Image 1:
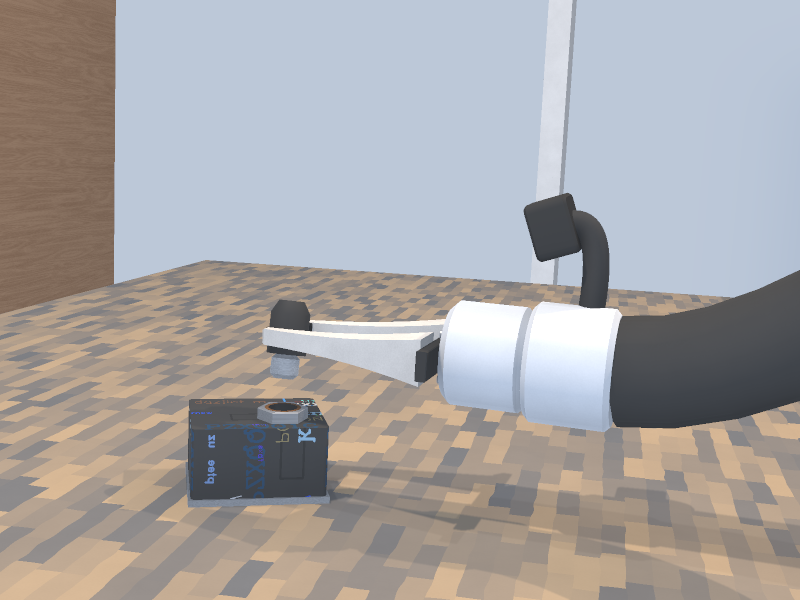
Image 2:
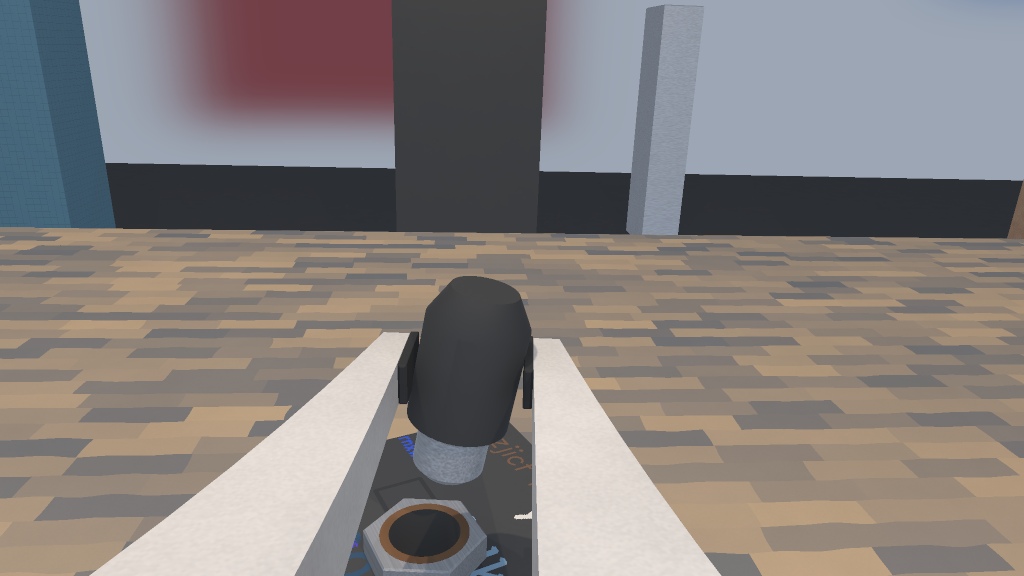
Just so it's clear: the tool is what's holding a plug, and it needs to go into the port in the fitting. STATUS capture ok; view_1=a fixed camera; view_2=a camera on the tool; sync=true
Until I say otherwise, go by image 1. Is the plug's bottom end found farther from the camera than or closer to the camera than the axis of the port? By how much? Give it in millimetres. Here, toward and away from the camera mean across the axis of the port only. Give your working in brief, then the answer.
Image 1: lower end at (283, 378), port at (282, 407)
Image 2: lower end at (446, 469), port at (424, 531)
Let g be the gap along the axis, d the offset away from image 1's camera, and s the offset to the right in image 1
s ≈ -0.2 mm
In image 1 it looks 16.5 mm out along the axis: 0.97 g + 0.25 d = 16.5
In image 2 it looks 5.0 mm across the axis (right is positive): 0.97 d + 0.25 s = 5.0
Solving: g = 15.7 mm, d = 5.2 mm
Answer: 5.2 mm farther

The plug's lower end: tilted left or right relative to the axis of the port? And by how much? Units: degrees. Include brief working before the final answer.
Lower end at (283, 378)
30 mm back along its center line: (289, 326)
If it were straight, that would be at (285, 326)
The difference has a component of 4.2 px right
At about 1.76 px/mm, that's 4.2 / 1.76 = 2.4 mm
Its top leans asin(2.4 / 30) = 5° that way, so its lower end points left
Answer: 5 degrees left

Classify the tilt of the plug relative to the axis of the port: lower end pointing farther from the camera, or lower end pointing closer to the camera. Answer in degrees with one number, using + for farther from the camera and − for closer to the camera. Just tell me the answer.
-9

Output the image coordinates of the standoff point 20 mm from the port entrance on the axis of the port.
(284, 373)

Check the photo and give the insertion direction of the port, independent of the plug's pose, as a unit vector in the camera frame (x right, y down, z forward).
[-0.05, 0.99, 0.15]

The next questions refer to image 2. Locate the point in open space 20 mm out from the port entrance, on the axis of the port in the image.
(424, 457)

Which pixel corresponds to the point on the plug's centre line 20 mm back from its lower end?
(463, 393)

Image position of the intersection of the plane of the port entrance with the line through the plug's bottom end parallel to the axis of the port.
(446, 526)

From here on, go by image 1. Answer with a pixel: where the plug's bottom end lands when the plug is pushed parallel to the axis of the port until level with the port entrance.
(282, 404)

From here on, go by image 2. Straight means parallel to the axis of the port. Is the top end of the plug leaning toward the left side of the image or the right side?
Right side

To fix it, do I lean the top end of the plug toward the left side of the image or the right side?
Left side
